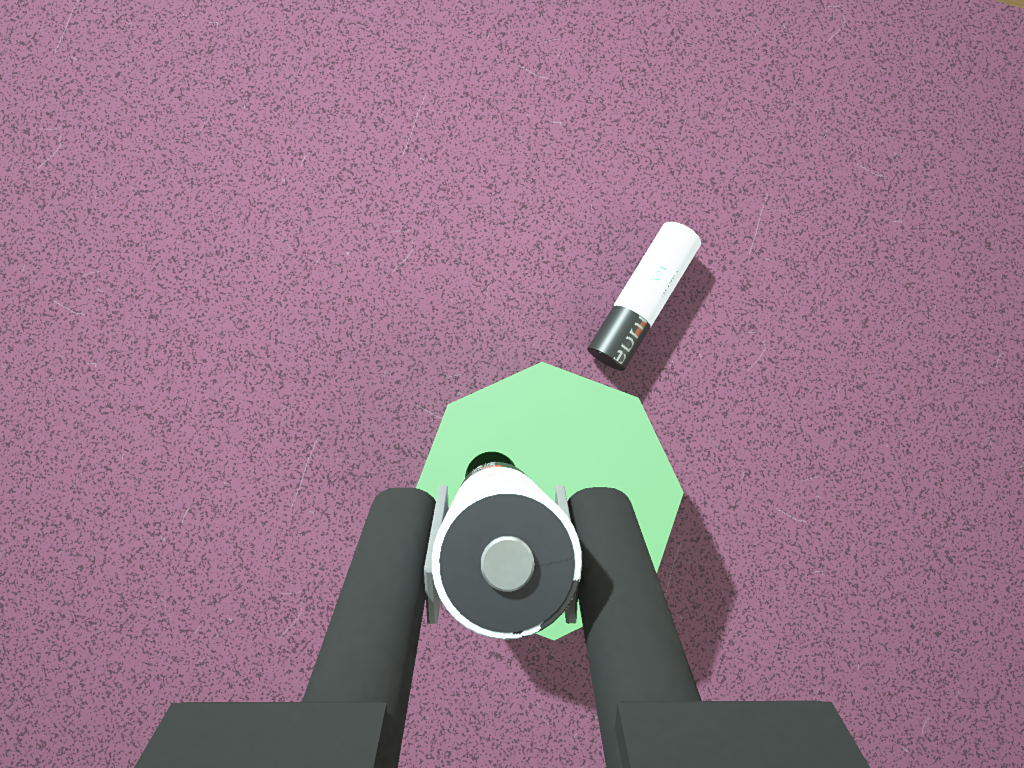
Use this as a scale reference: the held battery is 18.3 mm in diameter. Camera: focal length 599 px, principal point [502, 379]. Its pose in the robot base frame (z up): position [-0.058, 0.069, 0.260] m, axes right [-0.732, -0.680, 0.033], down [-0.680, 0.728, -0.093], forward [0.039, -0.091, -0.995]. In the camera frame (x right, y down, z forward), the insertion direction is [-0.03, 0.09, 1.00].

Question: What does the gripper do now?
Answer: It's lined up and straight, so slide it straight in.

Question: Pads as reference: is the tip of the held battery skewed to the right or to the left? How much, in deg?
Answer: Left, 2 degrees

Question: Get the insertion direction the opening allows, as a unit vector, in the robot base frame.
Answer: [0.00, 0.00, -1.00]

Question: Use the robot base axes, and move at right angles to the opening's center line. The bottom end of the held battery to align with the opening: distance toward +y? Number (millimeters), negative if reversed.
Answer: 0.1

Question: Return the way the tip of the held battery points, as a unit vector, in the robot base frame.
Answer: [0.00, 0.00, -1.00]

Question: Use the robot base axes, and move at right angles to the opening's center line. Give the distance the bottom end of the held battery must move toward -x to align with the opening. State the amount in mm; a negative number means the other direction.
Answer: 0.0

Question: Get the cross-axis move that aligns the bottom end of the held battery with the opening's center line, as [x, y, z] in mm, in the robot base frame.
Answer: [0.0, 0.1, 0.0]

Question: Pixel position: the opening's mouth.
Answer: [491, 478]

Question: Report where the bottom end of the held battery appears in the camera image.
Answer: [497, 502]

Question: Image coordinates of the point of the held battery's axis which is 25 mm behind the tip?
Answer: [499, 517]

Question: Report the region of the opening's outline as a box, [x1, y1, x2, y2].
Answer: [464, 451, 518, 505]

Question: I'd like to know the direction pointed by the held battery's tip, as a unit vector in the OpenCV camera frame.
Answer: [-0.03, 0.09, 1.00]

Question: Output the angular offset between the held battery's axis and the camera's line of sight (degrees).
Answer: 6 degrees

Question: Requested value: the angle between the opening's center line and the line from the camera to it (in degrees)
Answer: 4 degrees

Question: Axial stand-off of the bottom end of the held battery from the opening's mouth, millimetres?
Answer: Hard to tell from nearly end-on: probably 62 to 85 mm. A look from the side would settle it.

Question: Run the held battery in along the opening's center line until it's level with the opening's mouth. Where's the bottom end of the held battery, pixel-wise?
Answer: [491, 478]

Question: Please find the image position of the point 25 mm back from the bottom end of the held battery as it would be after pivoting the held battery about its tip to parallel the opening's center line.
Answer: [500, 517]
